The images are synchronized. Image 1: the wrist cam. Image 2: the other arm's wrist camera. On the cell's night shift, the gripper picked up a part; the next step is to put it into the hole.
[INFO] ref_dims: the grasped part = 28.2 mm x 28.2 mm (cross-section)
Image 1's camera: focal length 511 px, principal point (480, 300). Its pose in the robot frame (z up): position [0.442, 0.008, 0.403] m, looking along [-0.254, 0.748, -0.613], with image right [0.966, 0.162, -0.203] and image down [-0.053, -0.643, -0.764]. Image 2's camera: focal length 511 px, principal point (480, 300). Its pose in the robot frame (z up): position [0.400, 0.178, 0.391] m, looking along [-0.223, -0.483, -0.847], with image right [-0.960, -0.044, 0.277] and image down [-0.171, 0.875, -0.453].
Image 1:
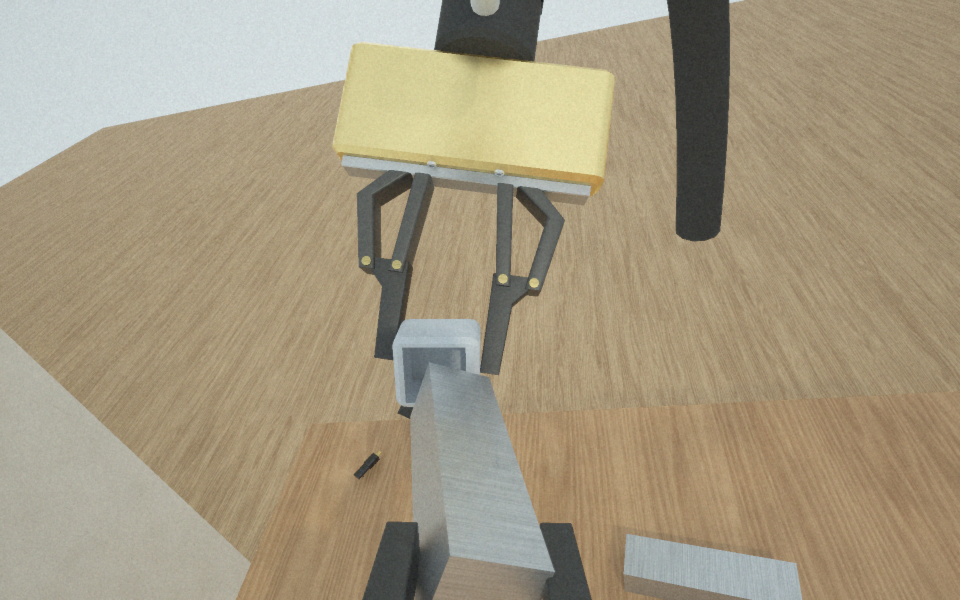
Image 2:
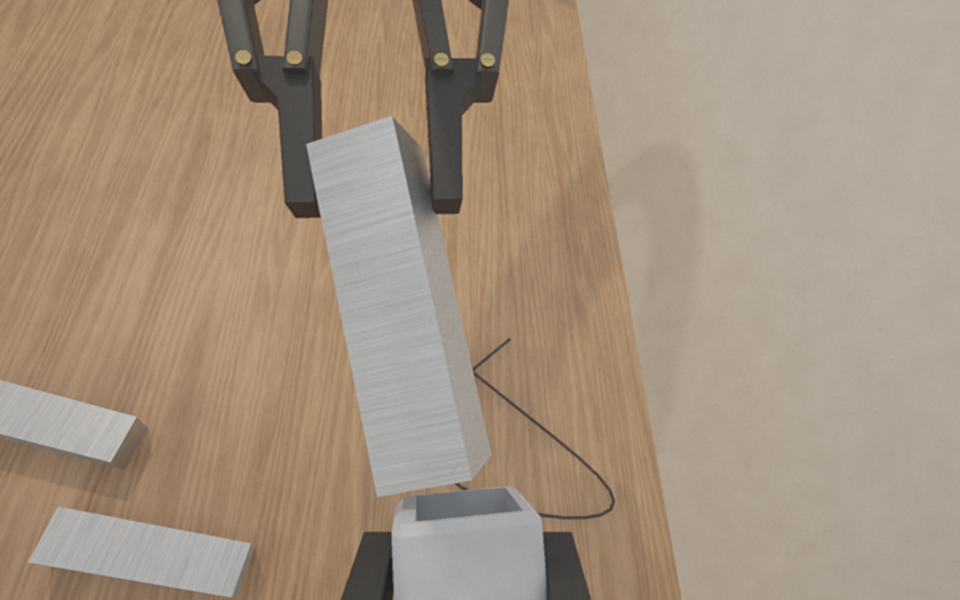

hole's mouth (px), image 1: (435, 375)
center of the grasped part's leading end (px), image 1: (449, 397)
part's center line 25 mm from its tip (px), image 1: (454, 428)
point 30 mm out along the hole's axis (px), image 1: (427, 411)
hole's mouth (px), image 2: (464, 502)
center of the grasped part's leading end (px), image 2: (438, 474)
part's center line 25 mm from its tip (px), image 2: (421, 393)
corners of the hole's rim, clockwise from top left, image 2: (415, 496), (505, 487), (523, 510), (415, 521)
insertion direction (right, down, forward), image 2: [0.07, 0.99, -0.13]
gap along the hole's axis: 7.4 mm
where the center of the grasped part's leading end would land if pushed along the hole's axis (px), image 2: (439, 499)
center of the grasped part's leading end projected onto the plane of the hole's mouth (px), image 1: (450, 388)

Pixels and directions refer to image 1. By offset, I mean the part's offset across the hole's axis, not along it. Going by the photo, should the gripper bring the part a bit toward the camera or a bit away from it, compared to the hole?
A bit toward the camera, 5.3 mm.

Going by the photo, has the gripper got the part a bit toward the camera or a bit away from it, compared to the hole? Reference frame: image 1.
A bit away from the camera, 5.3 mm.

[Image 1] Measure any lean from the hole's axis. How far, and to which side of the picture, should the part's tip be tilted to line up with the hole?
9° to the right

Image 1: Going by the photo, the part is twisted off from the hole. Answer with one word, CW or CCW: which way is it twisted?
CW

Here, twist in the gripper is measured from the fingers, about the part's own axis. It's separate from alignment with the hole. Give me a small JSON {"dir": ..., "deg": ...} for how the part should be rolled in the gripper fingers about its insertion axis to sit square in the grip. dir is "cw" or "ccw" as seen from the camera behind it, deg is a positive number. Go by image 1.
{"dir": "ccw", "deg": 20}

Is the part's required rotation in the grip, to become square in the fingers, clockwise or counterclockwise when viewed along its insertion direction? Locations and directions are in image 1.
Counterclockwise

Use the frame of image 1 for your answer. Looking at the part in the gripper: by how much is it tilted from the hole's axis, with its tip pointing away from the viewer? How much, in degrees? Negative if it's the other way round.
2
